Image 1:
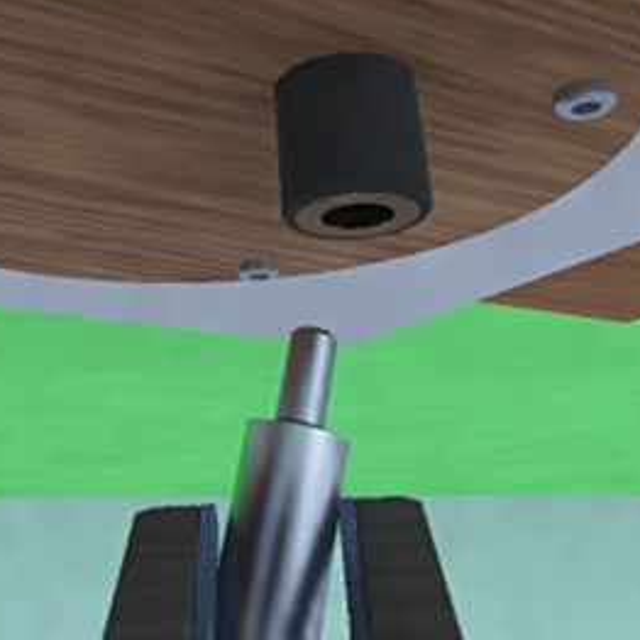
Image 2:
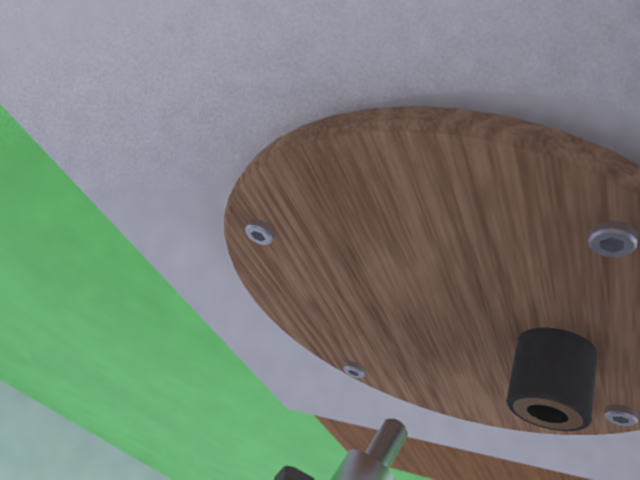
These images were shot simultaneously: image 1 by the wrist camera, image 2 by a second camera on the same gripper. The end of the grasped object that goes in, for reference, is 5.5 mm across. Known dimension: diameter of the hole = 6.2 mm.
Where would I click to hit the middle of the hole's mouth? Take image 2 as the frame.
(547, 413)
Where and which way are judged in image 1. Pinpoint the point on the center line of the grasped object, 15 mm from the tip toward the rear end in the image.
(291, 471)
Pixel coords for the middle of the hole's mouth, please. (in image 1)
(357, 215)
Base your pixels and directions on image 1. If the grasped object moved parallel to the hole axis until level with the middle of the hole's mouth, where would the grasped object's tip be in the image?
(314, 325)
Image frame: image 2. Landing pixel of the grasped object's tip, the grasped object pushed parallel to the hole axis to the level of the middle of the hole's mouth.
(398, 421)
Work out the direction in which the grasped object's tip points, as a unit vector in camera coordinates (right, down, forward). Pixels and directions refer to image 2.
[0.55, -0.60, 0.58]
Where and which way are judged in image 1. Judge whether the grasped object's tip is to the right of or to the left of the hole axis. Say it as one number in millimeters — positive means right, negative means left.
-5
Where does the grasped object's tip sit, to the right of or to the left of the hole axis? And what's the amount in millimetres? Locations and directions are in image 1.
left, 5 mm
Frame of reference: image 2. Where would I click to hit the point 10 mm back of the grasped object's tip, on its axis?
(374, 465)
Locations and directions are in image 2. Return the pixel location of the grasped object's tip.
(397, 424)
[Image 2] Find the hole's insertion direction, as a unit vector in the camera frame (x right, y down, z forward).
[0.36, -0.75, 0.55]
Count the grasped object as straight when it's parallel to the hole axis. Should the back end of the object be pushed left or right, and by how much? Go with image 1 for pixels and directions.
Right, 14°
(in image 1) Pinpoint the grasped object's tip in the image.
(315, 330)
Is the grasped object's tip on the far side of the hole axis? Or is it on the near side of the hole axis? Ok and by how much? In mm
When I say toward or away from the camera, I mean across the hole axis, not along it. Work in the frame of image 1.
far side, 35 mm
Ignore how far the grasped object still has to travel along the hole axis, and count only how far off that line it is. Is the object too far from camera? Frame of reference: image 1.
Yes
